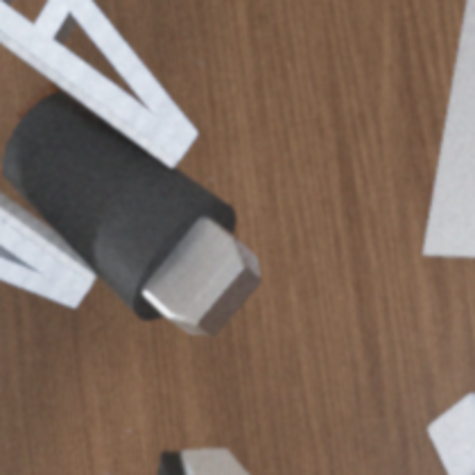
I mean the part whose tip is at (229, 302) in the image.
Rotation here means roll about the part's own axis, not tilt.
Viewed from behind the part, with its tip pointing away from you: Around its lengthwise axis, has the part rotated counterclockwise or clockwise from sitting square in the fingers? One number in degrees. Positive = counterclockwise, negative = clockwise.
5
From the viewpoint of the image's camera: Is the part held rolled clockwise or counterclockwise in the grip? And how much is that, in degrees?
clockwise, 5°
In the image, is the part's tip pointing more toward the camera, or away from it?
toward
